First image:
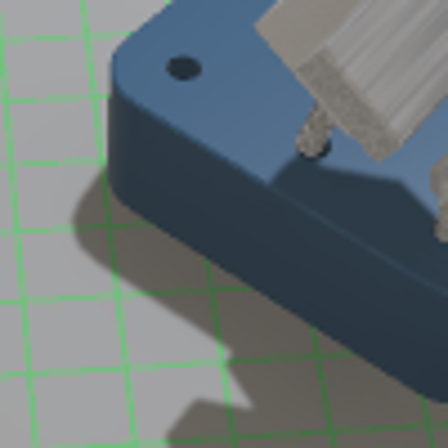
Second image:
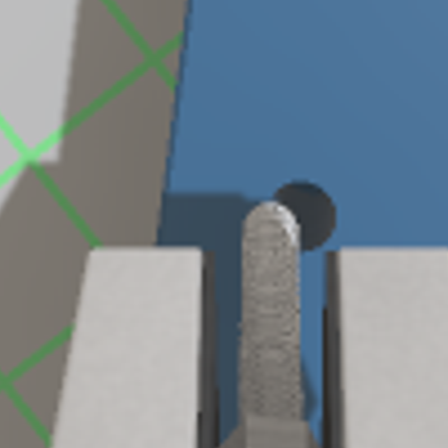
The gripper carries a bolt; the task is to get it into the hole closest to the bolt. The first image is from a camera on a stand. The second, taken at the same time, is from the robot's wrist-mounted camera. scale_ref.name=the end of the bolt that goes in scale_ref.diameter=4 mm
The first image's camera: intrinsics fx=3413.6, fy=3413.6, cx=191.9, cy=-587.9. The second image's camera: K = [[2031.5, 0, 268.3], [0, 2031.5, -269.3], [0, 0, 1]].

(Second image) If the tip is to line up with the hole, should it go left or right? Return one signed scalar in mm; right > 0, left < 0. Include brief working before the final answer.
Tip at (270, 225), hole at (301, 216)
Gap along the axis ≈ 2.1 mm
Pushed straight in, it lands at (272, 218)
Its miss has a component of 29.2 px left
Scale that way ≈ 13.57 px/mm
Offset = 29.2 / 13.57 = 2.2 mm
Answer: 2.2

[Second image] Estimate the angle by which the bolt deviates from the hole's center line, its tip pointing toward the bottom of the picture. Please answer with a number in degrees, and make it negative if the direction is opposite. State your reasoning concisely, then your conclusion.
Tip at (270, 225)
20 mm back along its center line: (270, 396)
If it were straight, that would be at (247, 303)
The difference has a component of 97.2 px toward the bottom of the picture
At about 15.86 px/mm, that's 97.2 / 15.86 = 6.1 mm
Its rear end leans asin(6.1 / 20) = 18° that way, so its tip points toward the top of the picture
Answer: -18

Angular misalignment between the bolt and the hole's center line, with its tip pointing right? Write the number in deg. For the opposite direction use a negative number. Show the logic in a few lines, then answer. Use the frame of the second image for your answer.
Tip at (270, 225)
20 mm back along its center line: (270, 396)
If it were straight, that would be at (247, 303)
The difference has a component of 22.3 px right
At about 15.83 px/mm, that's 22.3 / 15.83 = 1.4 mm
Its rear end leans asin(1.4 / 20) = 4° that way, so its tip points left
Answer: -4
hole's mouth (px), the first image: (313, 146)
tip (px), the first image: (307, 145)
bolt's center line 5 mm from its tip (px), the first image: (320, 123)
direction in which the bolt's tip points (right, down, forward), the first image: [-0.33, 0.74, 0.59]
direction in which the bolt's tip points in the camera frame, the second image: [0.00, -0.31, 0.95]
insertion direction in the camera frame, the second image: [0.07, 0.00, 1.00]
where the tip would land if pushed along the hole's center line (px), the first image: (307, 156)

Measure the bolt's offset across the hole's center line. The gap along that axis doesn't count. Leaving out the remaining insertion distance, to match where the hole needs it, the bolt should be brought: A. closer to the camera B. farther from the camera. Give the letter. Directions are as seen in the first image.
B

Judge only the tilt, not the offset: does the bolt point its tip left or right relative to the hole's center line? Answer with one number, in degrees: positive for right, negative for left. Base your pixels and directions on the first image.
-18

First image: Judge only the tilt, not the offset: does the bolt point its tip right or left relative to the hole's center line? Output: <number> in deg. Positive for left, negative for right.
18
